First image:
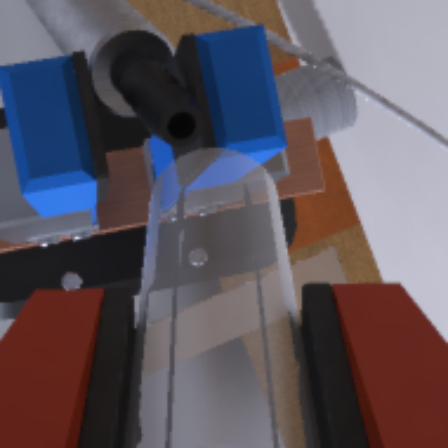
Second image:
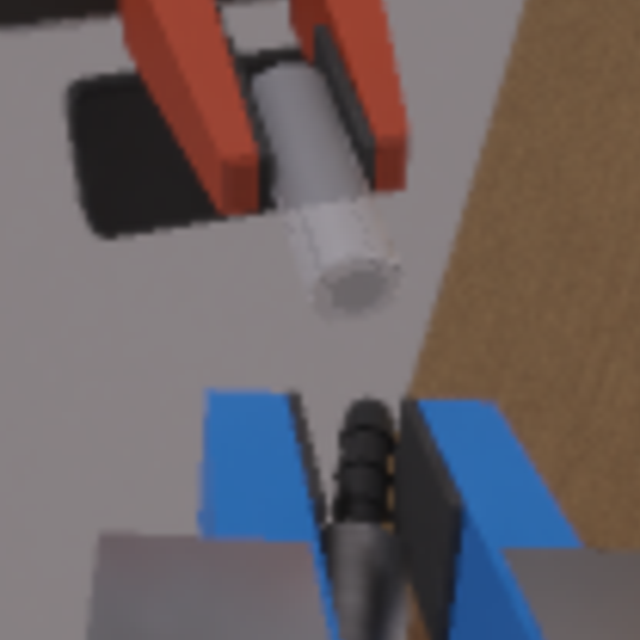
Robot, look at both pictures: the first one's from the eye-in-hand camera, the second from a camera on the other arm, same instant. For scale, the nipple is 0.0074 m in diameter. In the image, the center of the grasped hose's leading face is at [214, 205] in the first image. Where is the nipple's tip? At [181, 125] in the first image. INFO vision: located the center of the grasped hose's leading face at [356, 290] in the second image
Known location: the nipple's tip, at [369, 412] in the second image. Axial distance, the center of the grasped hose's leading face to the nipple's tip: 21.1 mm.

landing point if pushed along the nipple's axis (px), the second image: [343, 408]
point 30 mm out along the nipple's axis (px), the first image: [278, 234]
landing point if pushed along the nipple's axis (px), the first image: [156, 132]
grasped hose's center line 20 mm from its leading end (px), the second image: [321, 194]
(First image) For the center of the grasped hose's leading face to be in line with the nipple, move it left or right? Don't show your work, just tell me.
right
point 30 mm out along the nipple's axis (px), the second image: [385, 250]
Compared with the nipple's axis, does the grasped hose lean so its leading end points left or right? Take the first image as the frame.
right
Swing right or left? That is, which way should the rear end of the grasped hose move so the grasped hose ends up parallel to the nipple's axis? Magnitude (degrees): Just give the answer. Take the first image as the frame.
19° right
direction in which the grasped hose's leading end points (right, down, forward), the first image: [-0.02, -0.51, 0.86]
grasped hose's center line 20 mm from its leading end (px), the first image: [217, 313]
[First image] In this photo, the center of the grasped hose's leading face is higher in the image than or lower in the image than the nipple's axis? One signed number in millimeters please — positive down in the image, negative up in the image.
0.5
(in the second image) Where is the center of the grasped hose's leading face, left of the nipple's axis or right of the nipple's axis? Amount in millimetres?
3.4 mm left
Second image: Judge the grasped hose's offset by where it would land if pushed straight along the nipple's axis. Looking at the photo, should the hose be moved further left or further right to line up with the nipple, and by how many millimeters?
Further right, 3.4 mm
